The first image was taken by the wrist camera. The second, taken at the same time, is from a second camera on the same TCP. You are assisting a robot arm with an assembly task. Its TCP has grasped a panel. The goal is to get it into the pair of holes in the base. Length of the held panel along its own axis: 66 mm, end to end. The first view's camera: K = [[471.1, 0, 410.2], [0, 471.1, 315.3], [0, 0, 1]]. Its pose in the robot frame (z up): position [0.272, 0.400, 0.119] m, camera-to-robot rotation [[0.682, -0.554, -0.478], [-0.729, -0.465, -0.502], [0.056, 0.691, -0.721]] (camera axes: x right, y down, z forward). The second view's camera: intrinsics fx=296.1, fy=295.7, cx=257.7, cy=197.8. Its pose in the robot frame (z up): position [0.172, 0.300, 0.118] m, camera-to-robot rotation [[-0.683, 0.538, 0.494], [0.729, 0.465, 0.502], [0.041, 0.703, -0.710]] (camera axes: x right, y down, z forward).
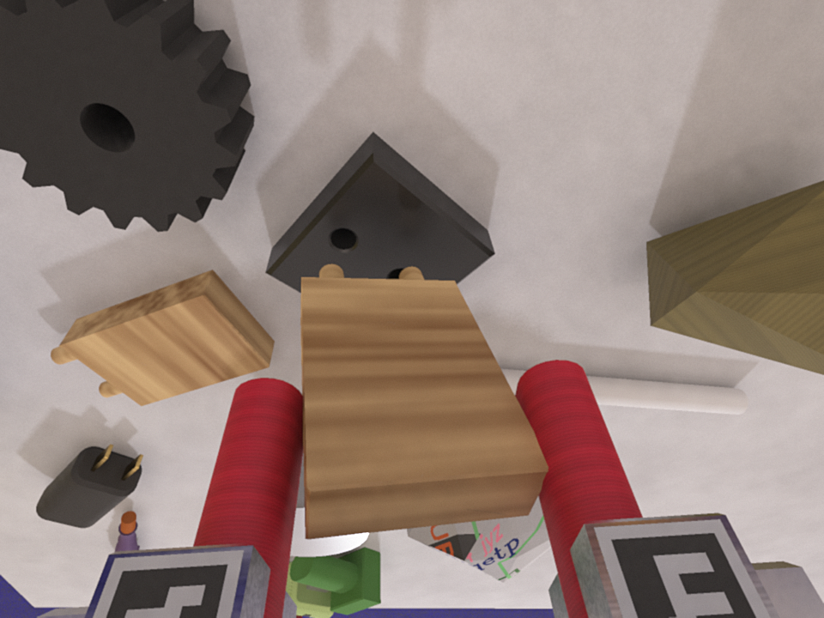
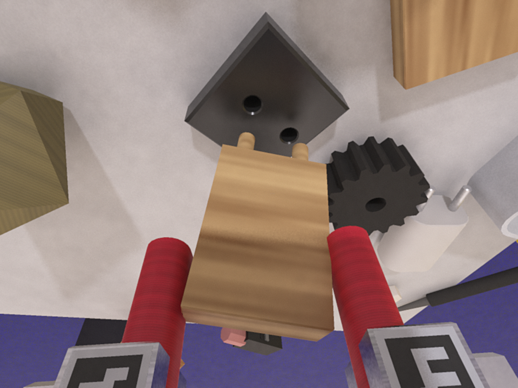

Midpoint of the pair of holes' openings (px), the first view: (372, 260)
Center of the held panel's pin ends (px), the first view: (371, 274)
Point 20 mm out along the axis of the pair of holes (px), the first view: (372, 309)
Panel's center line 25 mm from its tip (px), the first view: (386, 333)
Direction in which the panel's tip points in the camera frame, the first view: [-0.20, -0.58, 0.79]
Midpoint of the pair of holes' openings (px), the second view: (271, 121)
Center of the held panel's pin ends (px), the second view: (273, 142)
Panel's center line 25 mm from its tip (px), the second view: (268, 194)
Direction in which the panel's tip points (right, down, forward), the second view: [0.10, -0.79, 0.61]
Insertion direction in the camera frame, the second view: [-0.04, -0.70, 0.71]
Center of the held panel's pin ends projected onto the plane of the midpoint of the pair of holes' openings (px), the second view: (271, 128)
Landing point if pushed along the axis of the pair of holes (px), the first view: (371, 250)
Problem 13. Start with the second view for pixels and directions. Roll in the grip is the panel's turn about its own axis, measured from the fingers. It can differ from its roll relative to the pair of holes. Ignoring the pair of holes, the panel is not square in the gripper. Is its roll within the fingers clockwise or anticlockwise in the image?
Clockwise
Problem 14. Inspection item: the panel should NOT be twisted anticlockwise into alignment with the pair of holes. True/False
True
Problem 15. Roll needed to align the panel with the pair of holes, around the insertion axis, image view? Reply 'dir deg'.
cw 34
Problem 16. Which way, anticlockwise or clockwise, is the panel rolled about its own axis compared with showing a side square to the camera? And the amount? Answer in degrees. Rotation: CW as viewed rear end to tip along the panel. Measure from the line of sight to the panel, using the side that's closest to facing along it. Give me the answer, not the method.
7° clockwise
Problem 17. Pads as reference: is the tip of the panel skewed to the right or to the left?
Right
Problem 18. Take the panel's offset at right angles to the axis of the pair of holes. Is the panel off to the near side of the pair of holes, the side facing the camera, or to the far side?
far
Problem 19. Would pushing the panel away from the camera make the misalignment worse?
Yes
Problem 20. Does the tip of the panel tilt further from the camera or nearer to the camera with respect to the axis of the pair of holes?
Nearer
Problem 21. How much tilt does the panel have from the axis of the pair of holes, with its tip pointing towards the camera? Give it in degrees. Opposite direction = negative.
6
